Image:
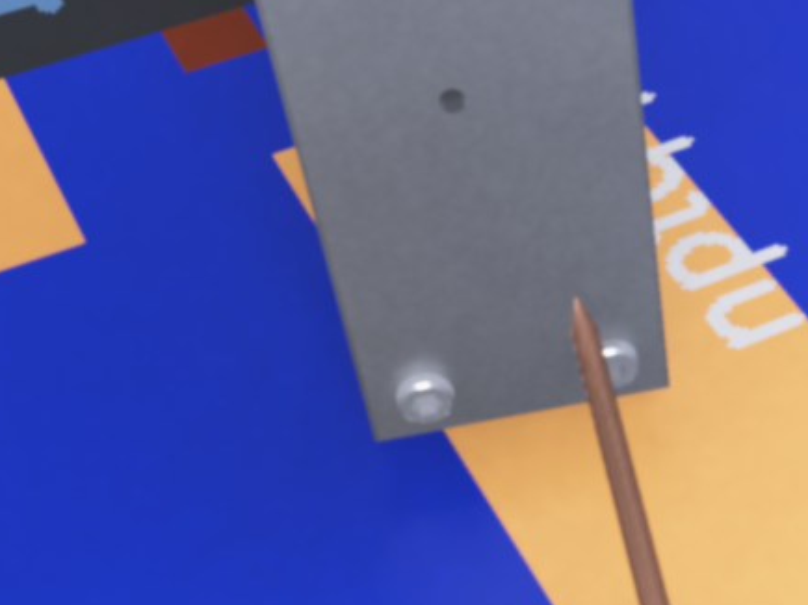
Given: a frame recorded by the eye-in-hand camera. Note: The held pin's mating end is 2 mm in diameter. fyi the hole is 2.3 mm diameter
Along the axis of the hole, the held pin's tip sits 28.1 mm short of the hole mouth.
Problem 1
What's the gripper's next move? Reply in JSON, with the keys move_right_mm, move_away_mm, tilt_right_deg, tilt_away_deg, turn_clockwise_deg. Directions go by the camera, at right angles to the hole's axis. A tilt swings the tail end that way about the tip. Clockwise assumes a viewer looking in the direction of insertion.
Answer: {"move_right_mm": -5.7, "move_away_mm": 1.7, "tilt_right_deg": 0, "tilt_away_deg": -11, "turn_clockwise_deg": 0}
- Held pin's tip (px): (576, 299)
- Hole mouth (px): (452, 101)
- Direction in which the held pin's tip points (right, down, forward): [-0.27, -0.84, 0.47]
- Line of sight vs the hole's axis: 35.9°
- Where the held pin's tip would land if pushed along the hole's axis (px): (518, 70)
